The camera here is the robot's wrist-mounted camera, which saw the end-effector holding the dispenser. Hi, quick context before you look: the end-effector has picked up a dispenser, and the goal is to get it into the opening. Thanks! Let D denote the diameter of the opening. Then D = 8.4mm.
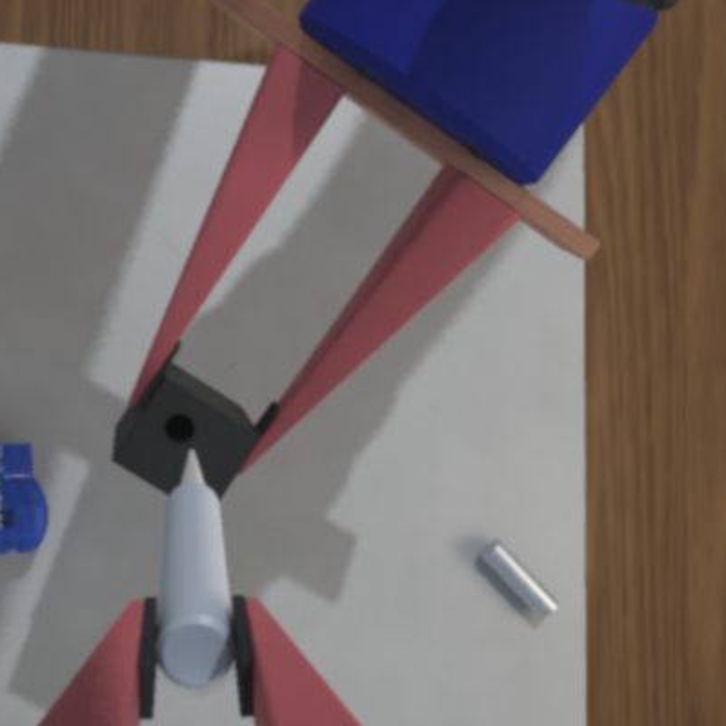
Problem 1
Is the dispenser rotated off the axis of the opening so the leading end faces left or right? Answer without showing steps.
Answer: right
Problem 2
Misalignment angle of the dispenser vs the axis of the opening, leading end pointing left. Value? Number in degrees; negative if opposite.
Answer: -3
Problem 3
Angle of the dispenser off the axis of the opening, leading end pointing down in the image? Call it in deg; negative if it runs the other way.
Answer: -1
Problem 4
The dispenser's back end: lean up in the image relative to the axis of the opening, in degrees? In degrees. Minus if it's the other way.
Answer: -1
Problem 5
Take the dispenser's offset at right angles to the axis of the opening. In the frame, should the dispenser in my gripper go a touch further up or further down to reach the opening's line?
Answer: up
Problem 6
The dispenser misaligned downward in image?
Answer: Yes
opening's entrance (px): (179, 428)
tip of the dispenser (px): (191, 452)
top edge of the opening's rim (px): (179, 413)
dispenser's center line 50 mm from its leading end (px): (192, 505)
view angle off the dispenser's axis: 13°
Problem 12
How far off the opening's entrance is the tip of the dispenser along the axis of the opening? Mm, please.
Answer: Hard to tell from nearly end-on: roughly 0 to 28 mm. A side view would settle it.
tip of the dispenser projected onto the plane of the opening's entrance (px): (189, 444)
